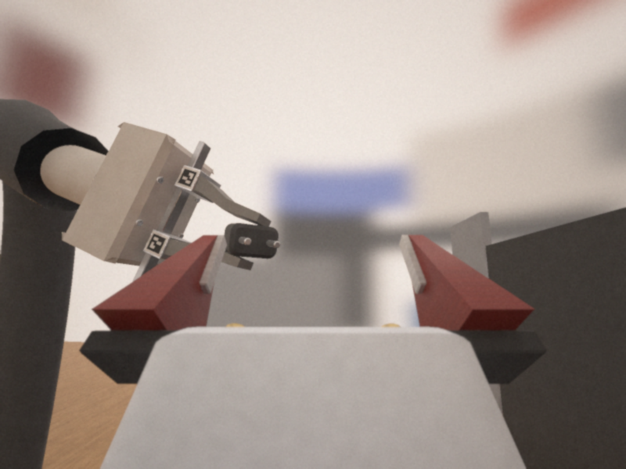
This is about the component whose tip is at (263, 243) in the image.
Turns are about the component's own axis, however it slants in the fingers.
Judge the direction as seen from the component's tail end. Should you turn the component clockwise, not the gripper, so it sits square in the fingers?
No

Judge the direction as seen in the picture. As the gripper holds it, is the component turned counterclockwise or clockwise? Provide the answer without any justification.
Counterclockwise

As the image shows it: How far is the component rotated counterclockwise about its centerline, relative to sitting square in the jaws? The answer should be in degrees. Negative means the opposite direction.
16
